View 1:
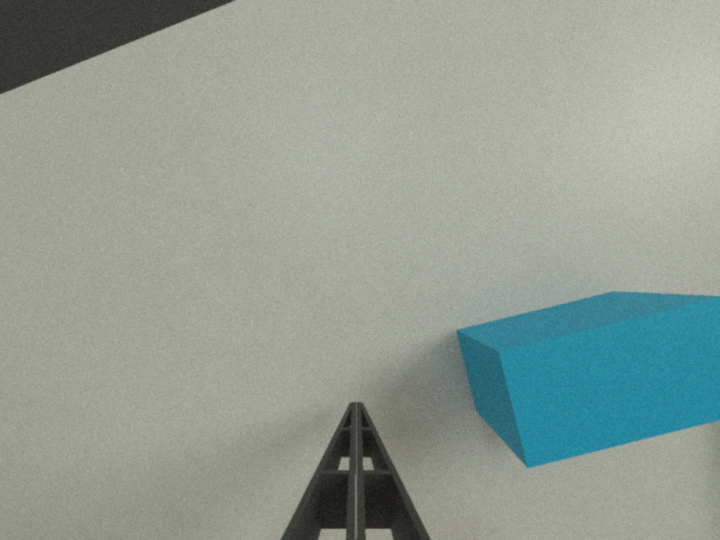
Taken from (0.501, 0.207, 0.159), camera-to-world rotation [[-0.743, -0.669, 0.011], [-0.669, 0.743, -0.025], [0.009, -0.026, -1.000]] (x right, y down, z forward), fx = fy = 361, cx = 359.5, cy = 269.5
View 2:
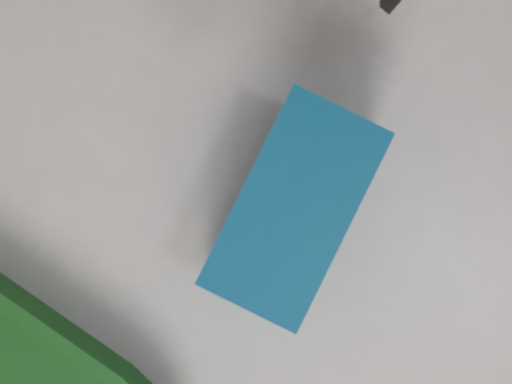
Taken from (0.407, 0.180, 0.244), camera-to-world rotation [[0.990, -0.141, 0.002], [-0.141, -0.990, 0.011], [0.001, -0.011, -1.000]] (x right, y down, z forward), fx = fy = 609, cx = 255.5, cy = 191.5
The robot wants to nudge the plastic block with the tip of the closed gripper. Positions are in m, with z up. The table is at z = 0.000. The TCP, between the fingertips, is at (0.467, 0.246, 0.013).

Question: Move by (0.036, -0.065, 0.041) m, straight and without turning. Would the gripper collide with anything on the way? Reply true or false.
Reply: false

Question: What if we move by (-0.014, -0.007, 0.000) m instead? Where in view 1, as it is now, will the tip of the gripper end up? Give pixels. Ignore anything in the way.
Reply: (394, 417)
